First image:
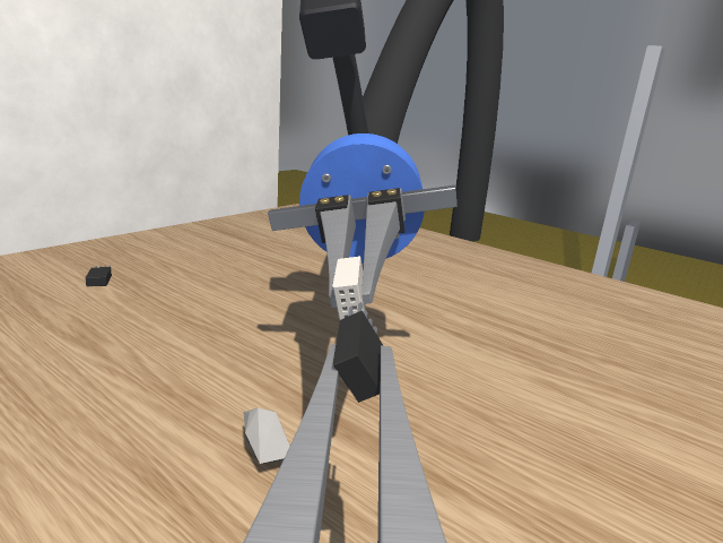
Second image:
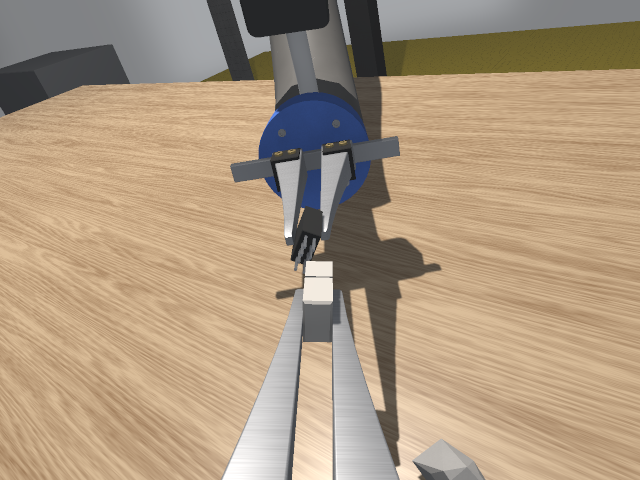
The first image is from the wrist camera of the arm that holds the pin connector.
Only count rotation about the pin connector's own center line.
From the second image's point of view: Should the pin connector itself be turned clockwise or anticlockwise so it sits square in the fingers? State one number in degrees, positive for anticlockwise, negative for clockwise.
30.2

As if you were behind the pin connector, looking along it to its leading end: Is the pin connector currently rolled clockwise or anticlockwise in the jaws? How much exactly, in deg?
anticlockwise, 30.2 deg

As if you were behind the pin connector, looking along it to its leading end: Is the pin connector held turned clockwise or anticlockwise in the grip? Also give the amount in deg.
anticlockwise, 30.2 deg
